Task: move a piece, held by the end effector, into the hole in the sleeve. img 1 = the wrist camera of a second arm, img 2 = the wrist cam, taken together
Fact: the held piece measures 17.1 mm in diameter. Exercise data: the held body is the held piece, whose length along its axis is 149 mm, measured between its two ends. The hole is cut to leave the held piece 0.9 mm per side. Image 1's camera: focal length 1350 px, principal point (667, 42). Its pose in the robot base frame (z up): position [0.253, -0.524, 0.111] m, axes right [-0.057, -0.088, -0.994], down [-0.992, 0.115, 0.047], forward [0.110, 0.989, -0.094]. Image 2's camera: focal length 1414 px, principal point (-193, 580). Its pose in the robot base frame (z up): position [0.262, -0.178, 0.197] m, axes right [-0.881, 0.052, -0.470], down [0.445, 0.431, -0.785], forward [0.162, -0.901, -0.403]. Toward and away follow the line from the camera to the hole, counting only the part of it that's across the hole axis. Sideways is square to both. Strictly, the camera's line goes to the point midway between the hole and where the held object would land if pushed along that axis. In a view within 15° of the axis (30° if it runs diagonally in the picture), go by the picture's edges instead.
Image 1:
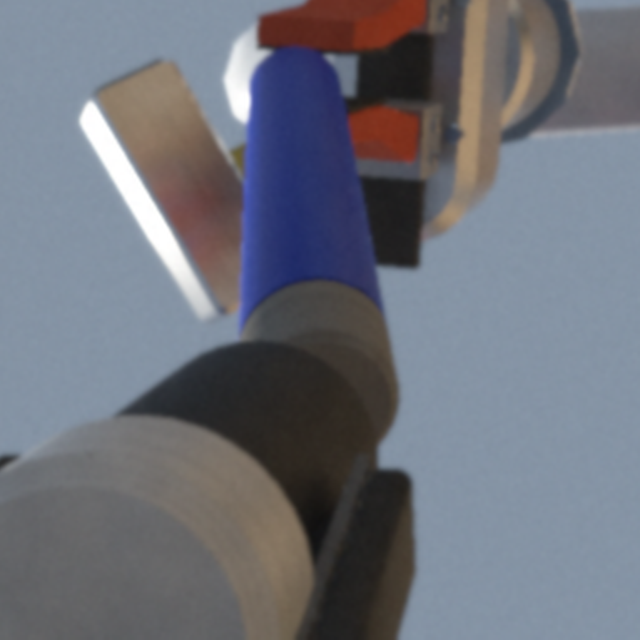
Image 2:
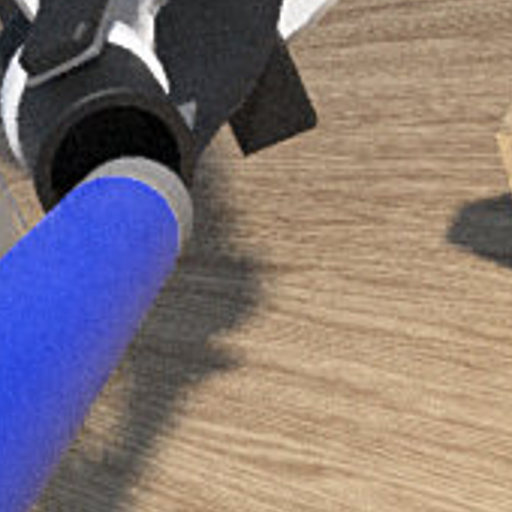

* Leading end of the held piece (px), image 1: (319, 408)
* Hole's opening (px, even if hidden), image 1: (258, 459)
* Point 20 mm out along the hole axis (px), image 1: (314, 399)
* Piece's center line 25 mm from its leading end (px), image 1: (311, 307)
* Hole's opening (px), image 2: (115, 170)
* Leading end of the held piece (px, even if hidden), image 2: (131, 219)
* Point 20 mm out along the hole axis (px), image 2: (139, 219)
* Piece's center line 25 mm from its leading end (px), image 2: (98, 260)
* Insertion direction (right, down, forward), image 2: [0.02, -0.57, 0.82]
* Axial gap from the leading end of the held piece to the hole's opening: 13.6 mm
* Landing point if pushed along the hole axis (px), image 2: (115, 186)
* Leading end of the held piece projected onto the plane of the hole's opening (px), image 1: (281, 450)
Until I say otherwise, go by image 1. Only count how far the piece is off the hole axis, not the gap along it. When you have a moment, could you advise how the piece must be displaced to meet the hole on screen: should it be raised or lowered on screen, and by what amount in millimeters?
Lowered, 0.9 mm
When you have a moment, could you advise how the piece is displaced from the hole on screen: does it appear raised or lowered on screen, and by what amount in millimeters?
Raised, 0.9 mm
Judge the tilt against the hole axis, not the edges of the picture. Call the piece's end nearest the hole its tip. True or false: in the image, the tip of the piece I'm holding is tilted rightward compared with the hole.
True
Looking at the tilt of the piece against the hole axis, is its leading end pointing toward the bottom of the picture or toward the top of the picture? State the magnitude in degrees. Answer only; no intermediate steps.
Down, 13 degrees
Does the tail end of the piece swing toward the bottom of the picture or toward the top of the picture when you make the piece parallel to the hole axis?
Down
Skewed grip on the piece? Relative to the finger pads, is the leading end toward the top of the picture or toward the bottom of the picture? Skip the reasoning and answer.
Down
